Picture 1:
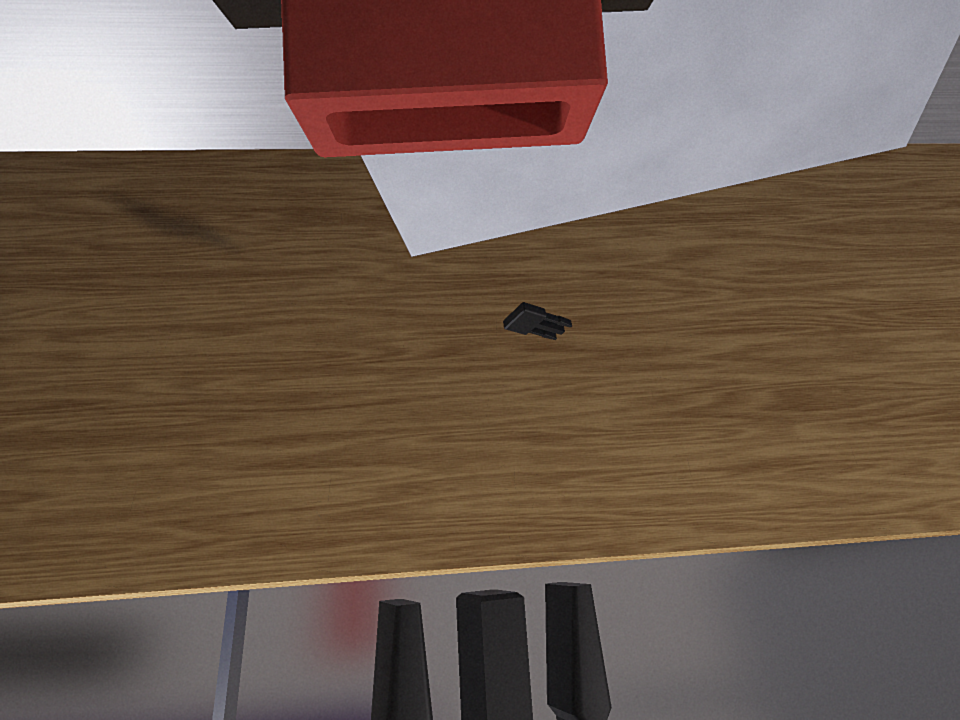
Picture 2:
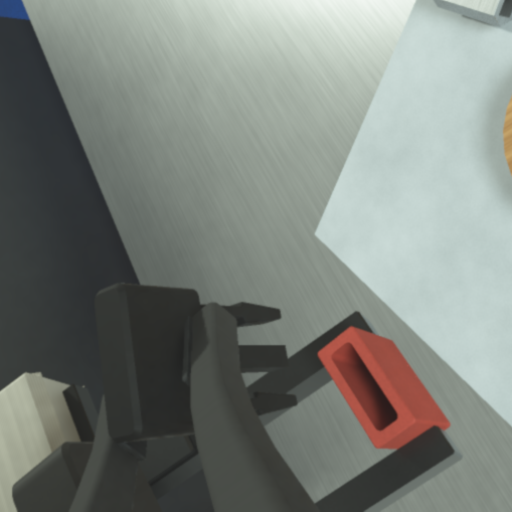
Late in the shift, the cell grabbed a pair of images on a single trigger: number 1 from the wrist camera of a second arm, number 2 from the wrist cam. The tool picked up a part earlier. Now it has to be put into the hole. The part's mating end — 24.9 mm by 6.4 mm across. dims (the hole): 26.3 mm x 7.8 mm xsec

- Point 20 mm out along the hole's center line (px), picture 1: (460, 301)
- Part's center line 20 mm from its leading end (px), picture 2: (219, 359)
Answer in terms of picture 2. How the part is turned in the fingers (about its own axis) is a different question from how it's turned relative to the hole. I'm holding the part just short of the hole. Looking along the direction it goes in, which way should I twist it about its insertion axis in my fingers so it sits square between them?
Counterclockwise
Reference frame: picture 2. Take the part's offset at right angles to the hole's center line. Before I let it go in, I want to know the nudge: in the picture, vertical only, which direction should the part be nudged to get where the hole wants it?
Down
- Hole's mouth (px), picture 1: (449, 124)
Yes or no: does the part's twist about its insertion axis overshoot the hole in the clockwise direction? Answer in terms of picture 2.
Yes
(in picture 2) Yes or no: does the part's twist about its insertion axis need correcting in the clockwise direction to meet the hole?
No
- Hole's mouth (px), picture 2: (363, 385)
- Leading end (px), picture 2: (277, 358)
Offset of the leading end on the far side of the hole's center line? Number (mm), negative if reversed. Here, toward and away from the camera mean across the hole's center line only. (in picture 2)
-0.5
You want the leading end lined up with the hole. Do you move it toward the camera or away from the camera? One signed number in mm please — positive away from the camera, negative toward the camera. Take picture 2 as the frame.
0.5
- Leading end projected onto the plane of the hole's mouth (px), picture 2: (366, 378)
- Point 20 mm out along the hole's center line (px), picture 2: (332, 379)
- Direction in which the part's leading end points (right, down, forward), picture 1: [-0.06, -0.96, 0.28]
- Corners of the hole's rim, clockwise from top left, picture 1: (322, 112), (572, 100), (561, 134), (338, 146)
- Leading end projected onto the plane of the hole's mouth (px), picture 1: (460, 132)
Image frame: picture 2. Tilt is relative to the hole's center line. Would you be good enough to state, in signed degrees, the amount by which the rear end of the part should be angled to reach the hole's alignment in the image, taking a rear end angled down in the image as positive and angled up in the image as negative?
-8°
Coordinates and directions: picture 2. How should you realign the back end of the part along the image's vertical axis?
Tilt it up
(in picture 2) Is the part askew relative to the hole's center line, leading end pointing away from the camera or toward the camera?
Toward
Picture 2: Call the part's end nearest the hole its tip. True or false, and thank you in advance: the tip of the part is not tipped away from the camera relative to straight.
True
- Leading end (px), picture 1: (488, 592)
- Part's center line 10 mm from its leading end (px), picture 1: (494, 696)
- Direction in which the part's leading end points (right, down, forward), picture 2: [0.69, 0.12, 0.71]
